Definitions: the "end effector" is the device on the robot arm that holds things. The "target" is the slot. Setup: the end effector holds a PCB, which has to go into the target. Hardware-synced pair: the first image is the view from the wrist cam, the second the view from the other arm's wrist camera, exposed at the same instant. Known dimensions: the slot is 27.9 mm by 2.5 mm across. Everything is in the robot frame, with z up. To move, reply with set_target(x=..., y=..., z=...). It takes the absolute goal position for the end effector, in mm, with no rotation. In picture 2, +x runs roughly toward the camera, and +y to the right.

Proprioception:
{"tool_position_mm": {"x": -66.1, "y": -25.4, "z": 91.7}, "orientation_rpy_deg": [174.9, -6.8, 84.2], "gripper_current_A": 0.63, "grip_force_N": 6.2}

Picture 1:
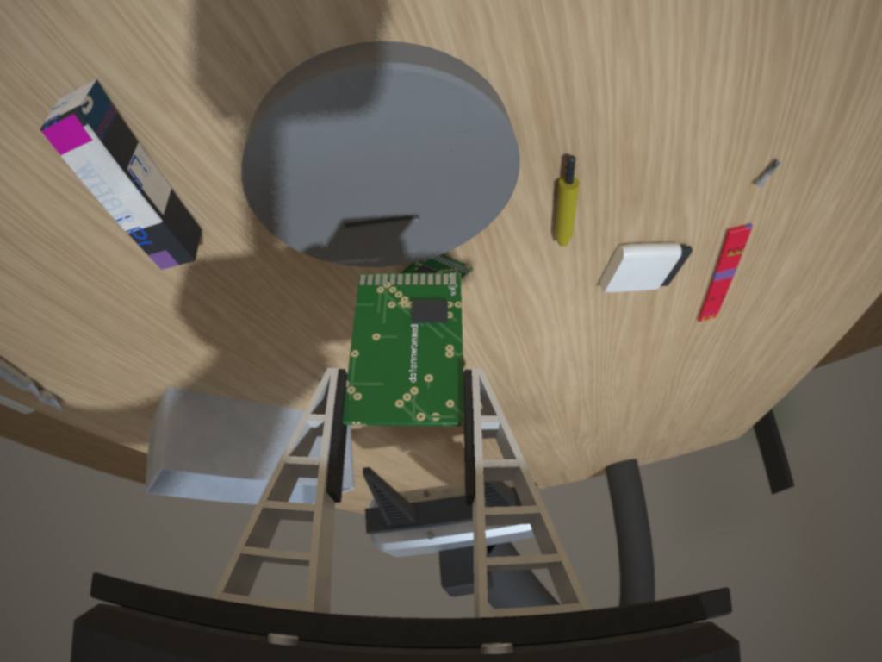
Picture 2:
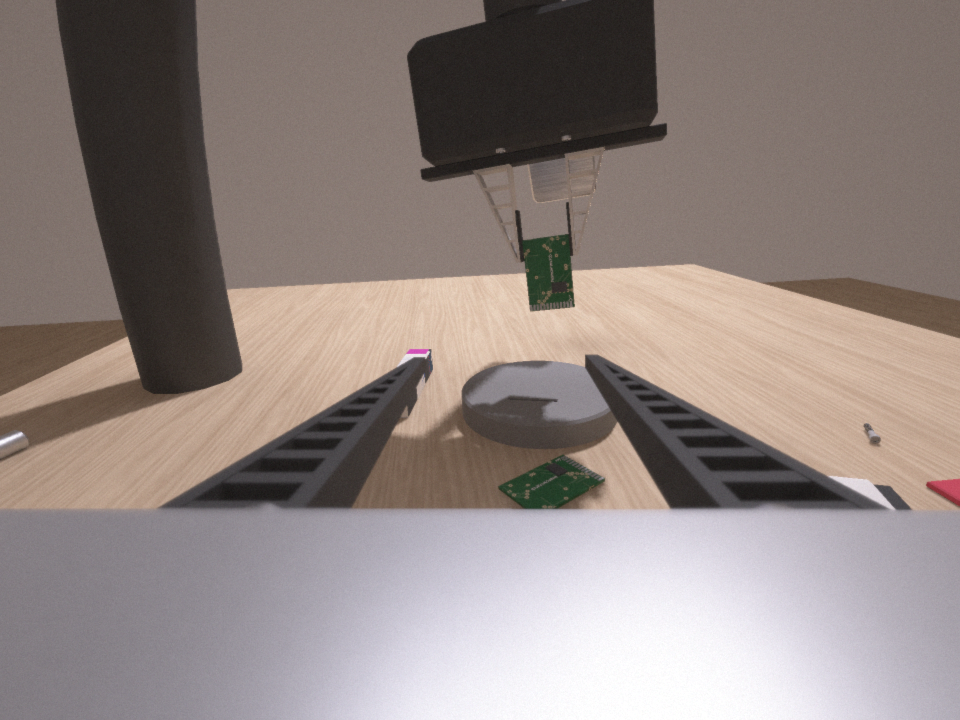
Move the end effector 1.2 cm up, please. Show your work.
Now at {"x": -66.1, "y": -25.4, "z": 91.7}
Move by {"x": 0.0, "y": 0.0, "z": 12.0}
x: -66.1 + 0.0 = -66.1
y: -25.4 + 0.0 = -25.4
z: 91.7 + 12.0 = 103.7
Answer: set_target(x=-66.1, y=-25.4, z=103.7)
